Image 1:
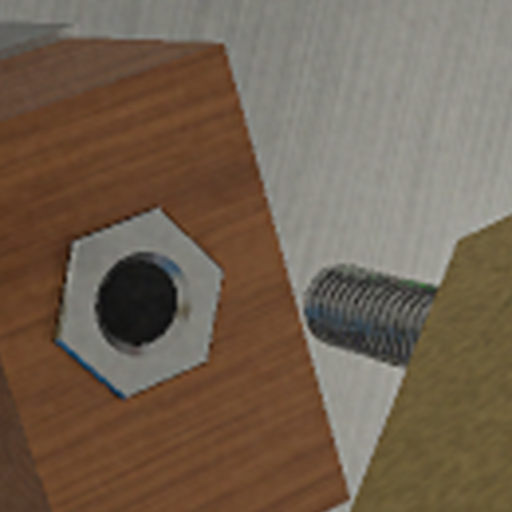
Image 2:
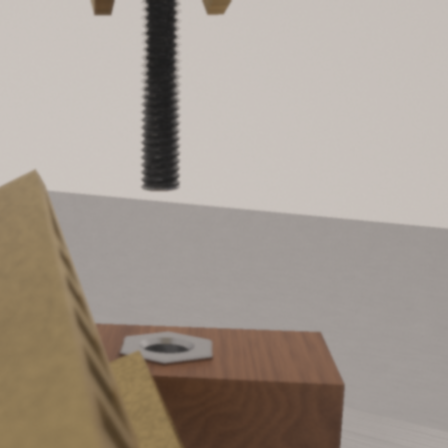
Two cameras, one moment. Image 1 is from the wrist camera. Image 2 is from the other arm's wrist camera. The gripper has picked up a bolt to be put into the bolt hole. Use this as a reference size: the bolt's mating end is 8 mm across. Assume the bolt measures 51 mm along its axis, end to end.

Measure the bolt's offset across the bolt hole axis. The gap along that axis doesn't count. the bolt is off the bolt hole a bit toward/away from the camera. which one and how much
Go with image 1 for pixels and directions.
away, 3 mm
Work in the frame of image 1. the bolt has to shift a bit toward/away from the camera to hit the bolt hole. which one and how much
toward, 3 mm
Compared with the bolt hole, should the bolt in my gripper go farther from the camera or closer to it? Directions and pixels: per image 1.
It should go closer to the camera.
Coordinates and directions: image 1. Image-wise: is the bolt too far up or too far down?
Too far up
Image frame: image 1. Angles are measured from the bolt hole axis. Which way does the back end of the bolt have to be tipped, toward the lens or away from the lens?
Away from the lens
